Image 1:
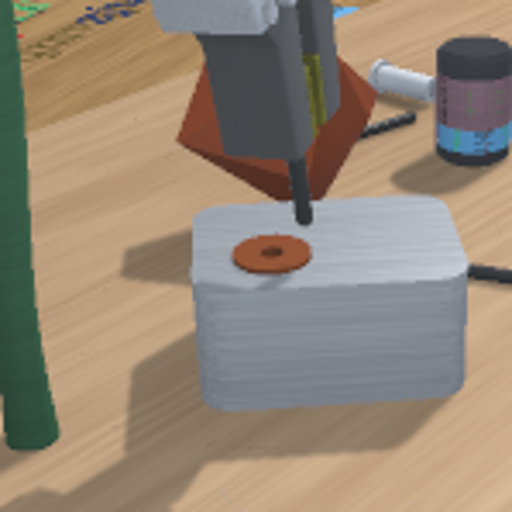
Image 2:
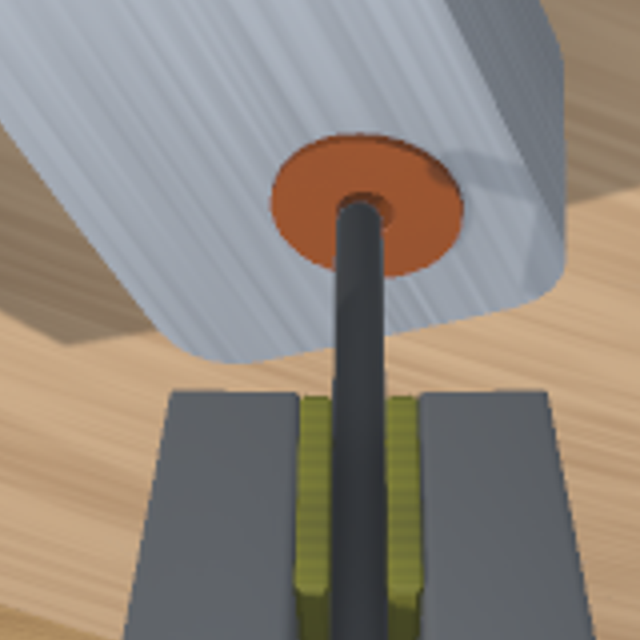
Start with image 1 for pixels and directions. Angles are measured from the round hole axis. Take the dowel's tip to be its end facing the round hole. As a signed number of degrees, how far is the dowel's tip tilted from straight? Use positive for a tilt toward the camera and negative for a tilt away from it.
-4°

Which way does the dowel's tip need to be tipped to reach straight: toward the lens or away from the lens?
Toward the lens, by 4°.

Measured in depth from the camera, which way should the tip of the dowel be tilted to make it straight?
Toward the camera

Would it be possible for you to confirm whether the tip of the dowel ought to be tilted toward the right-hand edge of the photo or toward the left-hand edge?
It ought to be tilted toward the left-hand edge.

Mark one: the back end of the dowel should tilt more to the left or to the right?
right

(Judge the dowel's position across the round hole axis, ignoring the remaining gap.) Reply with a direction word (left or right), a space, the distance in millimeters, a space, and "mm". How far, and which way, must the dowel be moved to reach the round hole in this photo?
left 8.2 mm

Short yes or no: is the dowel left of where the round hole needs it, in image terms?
No

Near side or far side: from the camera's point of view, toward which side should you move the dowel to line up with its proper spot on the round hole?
Far side
